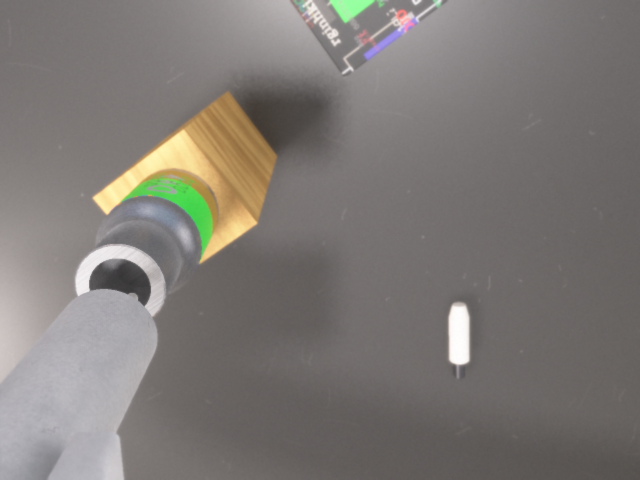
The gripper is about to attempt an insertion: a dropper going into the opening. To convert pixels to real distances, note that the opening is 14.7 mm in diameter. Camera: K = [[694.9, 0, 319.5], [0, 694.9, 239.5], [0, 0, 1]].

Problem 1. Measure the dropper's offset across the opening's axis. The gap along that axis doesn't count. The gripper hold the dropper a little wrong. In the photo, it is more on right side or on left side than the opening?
Right side

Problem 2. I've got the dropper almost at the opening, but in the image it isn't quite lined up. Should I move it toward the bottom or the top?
top
